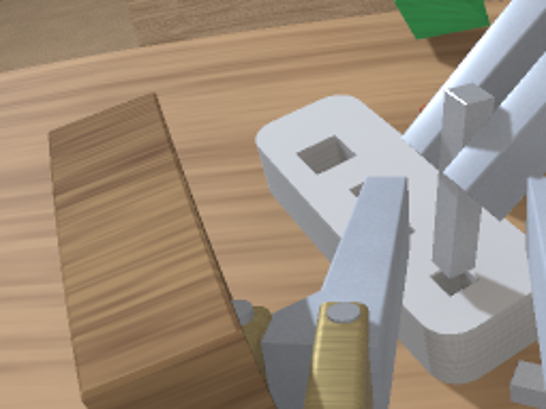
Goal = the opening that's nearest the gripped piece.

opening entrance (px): (454, 277)
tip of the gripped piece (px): (453, 265)
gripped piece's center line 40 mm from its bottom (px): (467, 118)
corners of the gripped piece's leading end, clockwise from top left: (431, 262), (456, 252), (474, 268), (449, 279)
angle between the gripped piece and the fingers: 47.9 deg
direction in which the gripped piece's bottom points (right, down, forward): [-0.08, 0.83, 0.55]
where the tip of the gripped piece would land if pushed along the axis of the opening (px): (454, 277)
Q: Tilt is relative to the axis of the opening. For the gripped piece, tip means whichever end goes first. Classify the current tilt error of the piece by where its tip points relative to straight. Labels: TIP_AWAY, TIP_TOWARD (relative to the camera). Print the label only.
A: TIP_TOWARD
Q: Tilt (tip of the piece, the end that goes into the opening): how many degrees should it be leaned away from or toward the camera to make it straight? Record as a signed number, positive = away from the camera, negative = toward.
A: 5.4°
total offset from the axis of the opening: 0.1 mm
